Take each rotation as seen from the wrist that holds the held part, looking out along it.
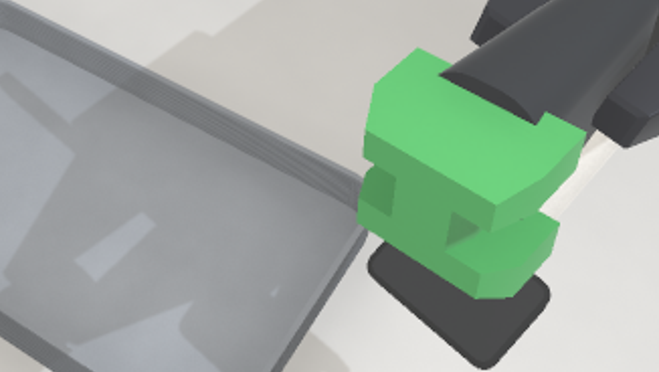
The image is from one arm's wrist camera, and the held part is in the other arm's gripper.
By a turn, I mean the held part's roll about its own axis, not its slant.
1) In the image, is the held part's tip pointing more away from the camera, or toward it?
Toward
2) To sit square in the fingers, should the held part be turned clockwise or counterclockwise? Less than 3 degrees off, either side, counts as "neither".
Counterclockwise
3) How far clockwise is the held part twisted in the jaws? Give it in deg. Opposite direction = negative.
13
